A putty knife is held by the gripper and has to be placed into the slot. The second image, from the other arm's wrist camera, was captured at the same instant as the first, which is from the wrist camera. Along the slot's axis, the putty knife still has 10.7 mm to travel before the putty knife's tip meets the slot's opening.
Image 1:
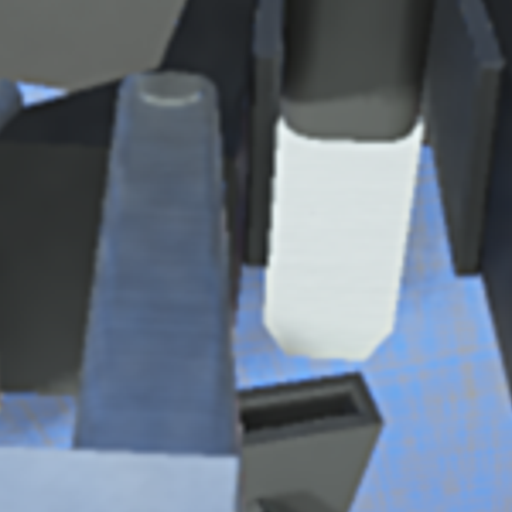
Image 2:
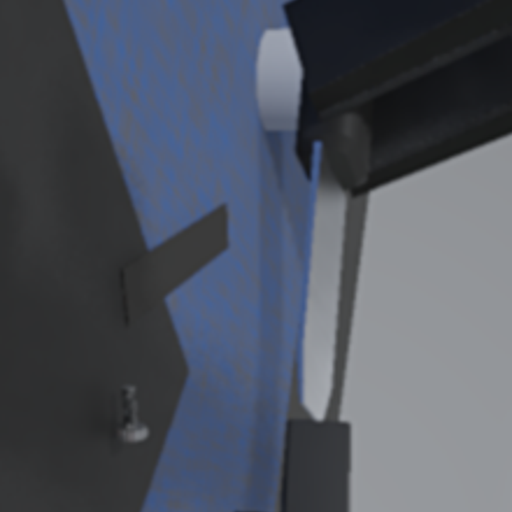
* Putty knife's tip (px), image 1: [325, 356]
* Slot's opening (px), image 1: [292, 409]
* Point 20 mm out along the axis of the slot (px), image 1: [322, 318]
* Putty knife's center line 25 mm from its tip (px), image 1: [336, 244]
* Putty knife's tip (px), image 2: [311, 413]
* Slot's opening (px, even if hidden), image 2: [313, 458]
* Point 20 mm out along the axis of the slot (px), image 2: [317, 361]
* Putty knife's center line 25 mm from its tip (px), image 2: [321, 286]
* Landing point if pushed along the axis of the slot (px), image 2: [309, 466]
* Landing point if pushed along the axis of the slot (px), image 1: [309, 403]
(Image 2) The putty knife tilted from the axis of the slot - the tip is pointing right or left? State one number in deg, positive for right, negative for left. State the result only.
-2
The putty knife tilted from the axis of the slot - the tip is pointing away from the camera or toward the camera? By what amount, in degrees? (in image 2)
11 degrees away
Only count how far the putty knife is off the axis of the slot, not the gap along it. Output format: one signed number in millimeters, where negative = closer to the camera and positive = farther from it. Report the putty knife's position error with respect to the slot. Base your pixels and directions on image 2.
3
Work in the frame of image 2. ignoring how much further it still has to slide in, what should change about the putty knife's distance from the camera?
make it closer
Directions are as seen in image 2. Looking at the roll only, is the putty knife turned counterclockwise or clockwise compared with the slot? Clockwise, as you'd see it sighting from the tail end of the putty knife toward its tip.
Clockwise
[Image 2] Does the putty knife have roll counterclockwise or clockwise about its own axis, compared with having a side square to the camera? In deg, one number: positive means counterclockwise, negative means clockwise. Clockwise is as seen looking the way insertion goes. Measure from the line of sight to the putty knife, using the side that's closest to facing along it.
-19
